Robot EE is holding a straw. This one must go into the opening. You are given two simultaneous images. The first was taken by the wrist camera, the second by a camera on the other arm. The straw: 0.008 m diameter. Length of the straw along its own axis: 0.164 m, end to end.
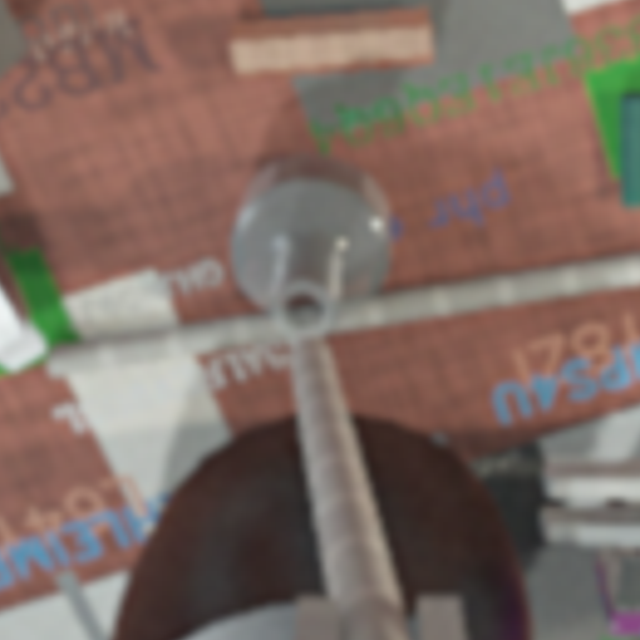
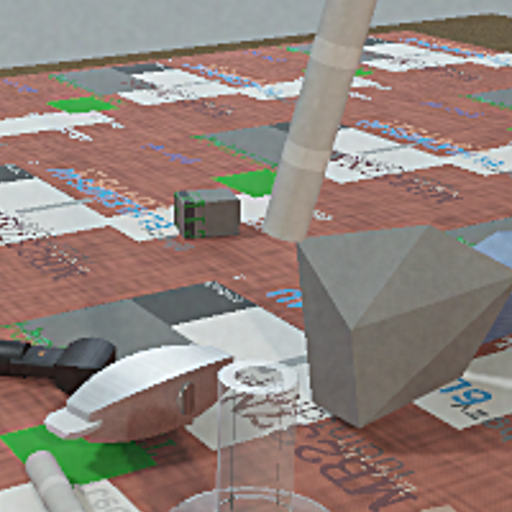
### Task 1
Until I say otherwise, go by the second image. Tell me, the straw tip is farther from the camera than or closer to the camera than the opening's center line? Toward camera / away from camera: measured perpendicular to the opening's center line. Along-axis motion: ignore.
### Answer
Closer
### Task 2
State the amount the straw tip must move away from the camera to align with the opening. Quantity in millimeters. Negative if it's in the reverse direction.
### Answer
2.0
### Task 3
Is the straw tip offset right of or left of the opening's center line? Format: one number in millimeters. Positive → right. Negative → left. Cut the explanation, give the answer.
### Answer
3.6
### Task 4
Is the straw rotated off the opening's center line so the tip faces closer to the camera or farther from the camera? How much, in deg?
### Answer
Farther, 2 degrees
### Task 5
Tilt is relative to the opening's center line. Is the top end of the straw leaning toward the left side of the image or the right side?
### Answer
Right side
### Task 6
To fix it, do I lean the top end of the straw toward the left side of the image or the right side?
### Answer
Left side
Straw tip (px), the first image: (309, 354)
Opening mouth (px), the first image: (303, 311)
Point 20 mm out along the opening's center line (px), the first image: (298, 348)
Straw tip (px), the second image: (283, 232)
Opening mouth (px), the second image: (258, 376)
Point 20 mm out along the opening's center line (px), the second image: (262, 277)
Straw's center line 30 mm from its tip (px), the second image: (332, 66)
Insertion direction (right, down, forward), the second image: [0.01, 0.90, 0.44]
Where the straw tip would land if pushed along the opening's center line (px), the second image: (277, 381)
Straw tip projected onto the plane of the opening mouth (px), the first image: (315, 299)
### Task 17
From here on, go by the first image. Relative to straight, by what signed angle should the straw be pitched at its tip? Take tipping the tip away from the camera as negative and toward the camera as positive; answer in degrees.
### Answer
+12°
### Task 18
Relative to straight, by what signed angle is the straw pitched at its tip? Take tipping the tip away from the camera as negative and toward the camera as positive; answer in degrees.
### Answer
-12°
